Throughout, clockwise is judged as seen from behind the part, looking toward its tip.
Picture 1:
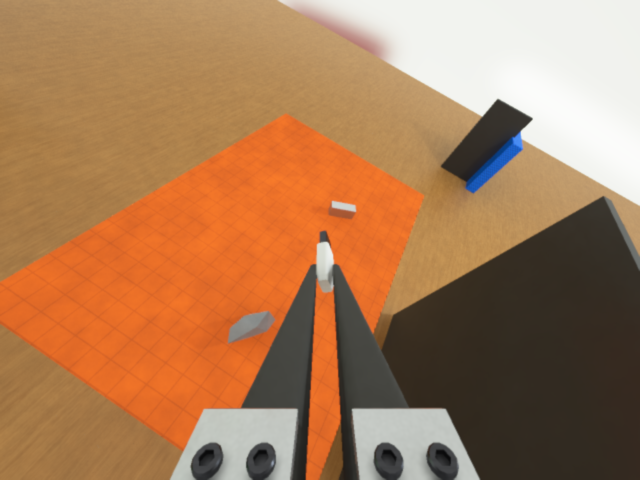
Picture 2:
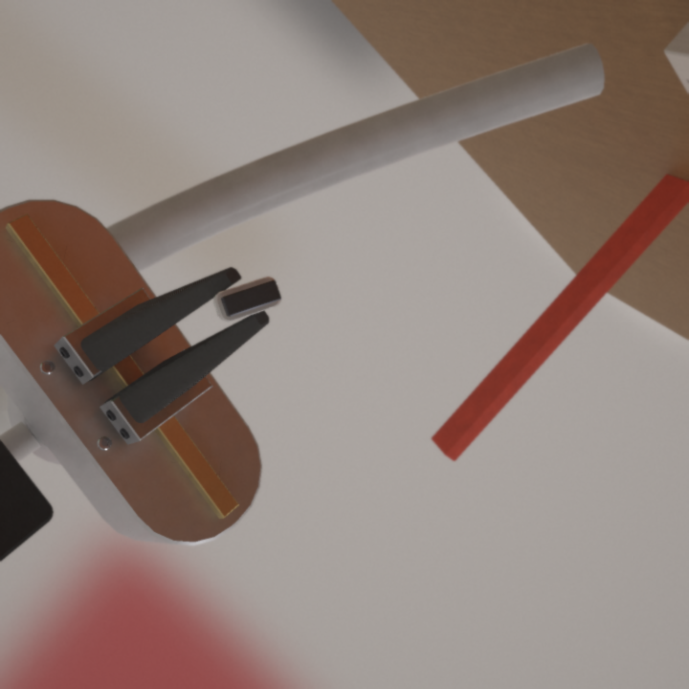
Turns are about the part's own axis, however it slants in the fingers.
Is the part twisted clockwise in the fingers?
no

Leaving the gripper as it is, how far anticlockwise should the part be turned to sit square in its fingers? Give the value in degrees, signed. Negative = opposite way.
-16

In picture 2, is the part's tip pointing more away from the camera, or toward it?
toward
